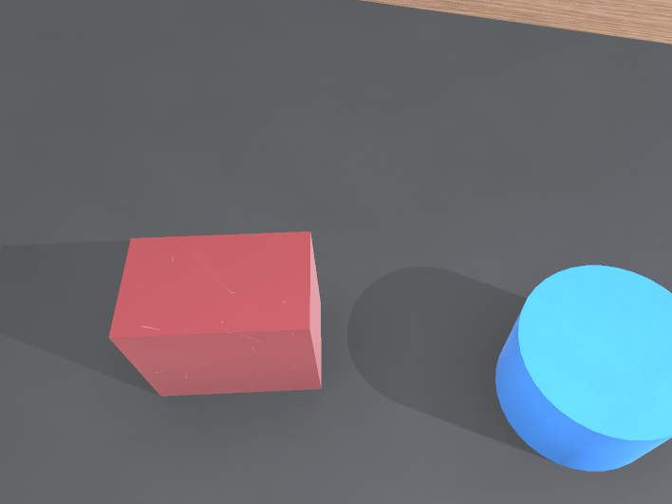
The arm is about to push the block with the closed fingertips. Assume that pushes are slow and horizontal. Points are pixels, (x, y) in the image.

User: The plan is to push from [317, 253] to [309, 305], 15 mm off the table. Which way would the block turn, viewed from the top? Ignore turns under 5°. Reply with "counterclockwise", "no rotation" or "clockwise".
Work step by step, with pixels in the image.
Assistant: In the image, it goes mostly down.
The center of mass is at [231, 318]. Projected to the push's height, it's at [237, 331].
The push's line passes right of the center of mass.
Pushing down, right of the center of mass, turns it clockwise.
Answer: clockwise
